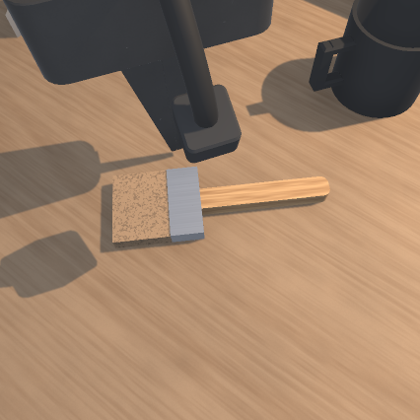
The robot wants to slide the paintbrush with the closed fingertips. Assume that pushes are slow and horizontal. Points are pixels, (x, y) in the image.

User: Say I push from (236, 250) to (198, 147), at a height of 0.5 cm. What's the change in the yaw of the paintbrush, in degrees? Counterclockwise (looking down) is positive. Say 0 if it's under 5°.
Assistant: 47
